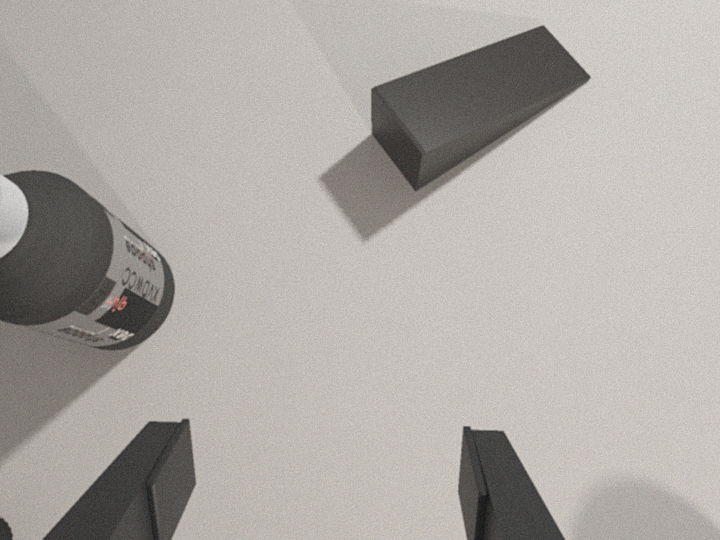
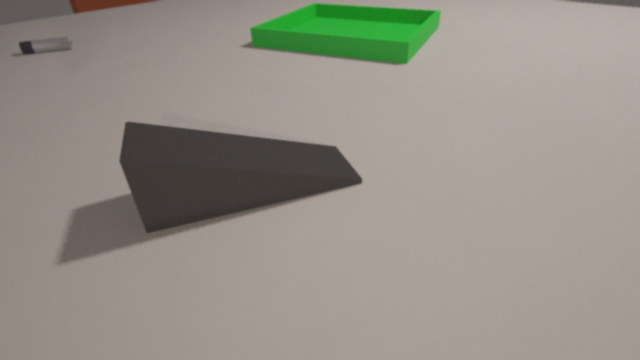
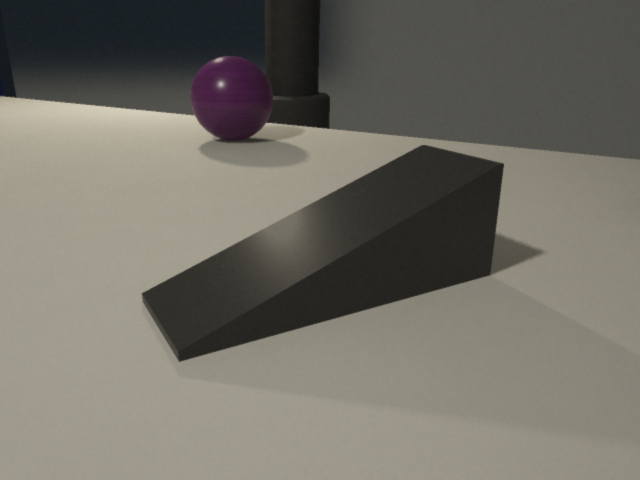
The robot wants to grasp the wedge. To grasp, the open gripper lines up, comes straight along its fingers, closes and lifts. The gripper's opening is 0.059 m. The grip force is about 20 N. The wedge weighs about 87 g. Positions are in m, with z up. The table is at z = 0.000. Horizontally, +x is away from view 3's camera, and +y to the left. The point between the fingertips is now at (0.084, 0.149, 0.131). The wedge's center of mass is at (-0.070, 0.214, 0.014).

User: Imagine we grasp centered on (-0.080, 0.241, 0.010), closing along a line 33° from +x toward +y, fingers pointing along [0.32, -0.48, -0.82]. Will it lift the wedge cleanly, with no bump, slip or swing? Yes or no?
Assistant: Yes
